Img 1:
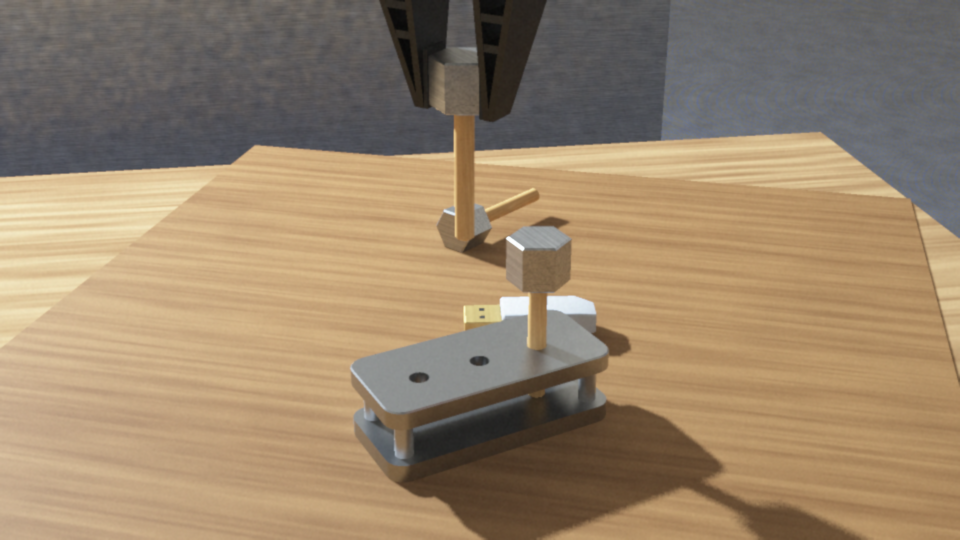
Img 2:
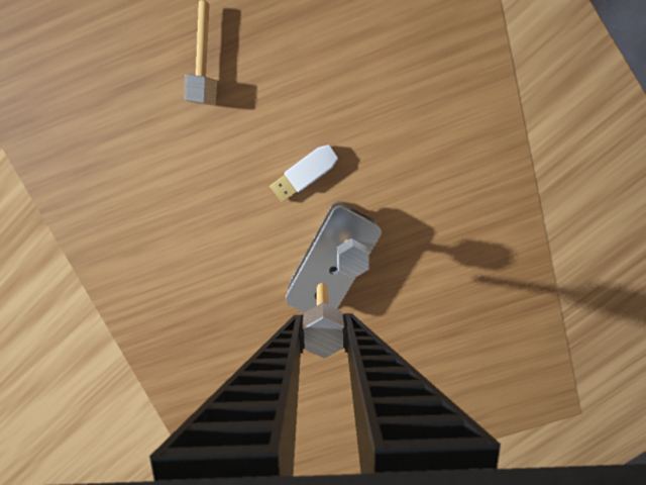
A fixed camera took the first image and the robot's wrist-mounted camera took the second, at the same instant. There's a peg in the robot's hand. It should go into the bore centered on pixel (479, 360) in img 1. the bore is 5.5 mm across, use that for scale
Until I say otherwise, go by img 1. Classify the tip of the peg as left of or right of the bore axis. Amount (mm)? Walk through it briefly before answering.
Leading end at (464, 237), bore at (479, 360)
Gap along the axis ≈ 34.0 mm
Pushed straight in, it lands at (466, 349)
Its miss has a component of 13.2 px left
Scale that way ≈ 3.63 px/mm
Offset = 13.2 / 3.63 = 3.6 mm
So: 3.6 mm left
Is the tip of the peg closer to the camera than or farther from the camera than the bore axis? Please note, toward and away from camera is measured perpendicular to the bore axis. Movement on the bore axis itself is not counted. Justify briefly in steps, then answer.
Img 1: leading end at (464, 237), bore at (479, 360)
Img 2: leading end at (322, 287), bore at (333, 270)
Let g be the gap along the axis, d the offset away from img 1's camera, and s the offset to the right in img 1
s ≈ -3.6 mm
In img 1 it looks 32.6 mm out along the axis: 0.86 g + 0.51 d = 32.6
In img 2 it looks 7.8 mm out along the axis: 0.34 g - 0.83 d - 0.45 s = 7.8
Solving: g = 34.1 mm, d = 6.5 mm
So: farther
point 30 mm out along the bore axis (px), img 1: (478, 261)
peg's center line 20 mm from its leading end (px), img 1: (464, 166)
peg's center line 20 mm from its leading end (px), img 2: (322, 304)
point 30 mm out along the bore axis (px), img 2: (335, 290)
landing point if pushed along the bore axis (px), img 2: (322, 265)
